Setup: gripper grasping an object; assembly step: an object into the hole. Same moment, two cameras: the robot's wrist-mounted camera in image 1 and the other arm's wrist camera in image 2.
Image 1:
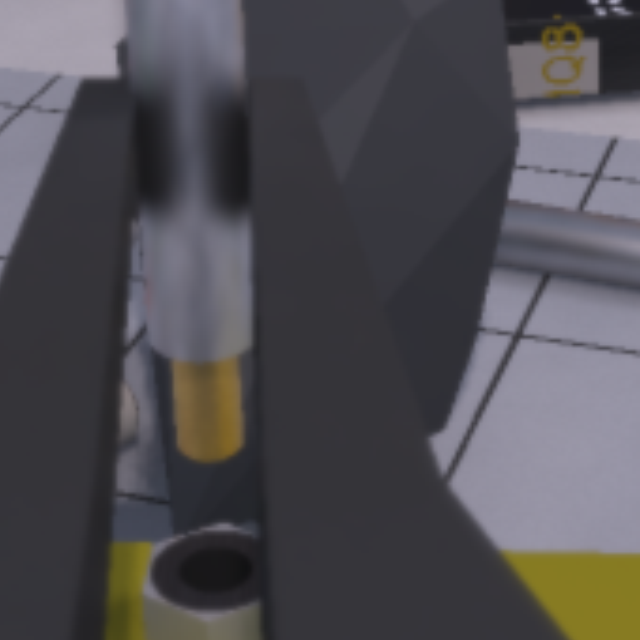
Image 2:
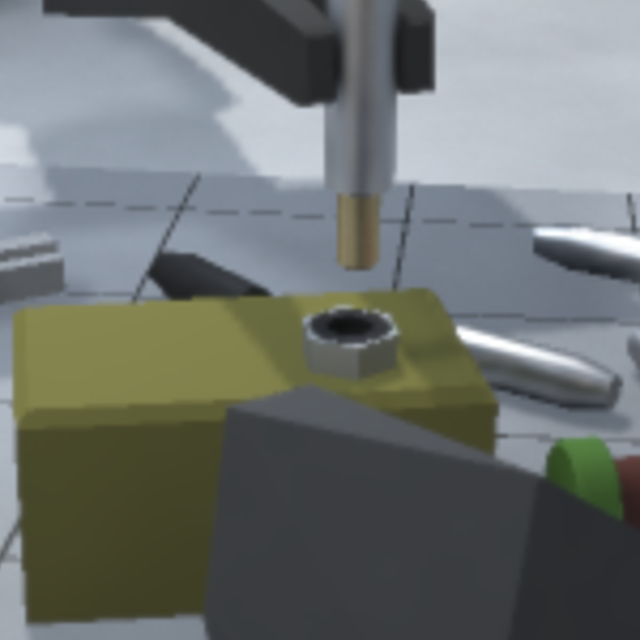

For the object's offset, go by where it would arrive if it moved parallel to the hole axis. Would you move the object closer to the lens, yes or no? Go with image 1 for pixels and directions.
Yes
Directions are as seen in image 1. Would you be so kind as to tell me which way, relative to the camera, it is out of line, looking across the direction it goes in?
Away from the camera
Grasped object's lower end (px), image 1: (210, 450)
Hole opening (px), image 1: (215, 570)
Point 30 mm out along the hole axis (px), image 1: (195, 247)
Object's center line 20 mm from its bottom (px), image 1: (197, 233)
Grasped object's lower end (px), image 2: (357, 265)
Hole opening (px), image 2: (350, 326)
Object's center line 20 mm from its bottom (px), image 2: (360, 114)
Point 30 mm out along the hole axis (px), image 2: (354, 104)
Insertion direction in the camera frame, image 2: [0.00, 0.95, 0.30]
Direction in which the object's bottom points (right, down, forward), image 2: [0.00, 0.95, 0.30]
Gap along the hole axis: 10 mm
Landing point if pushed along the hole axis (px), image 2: (355, 335)
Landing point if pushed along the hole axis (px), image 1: (217, 548)
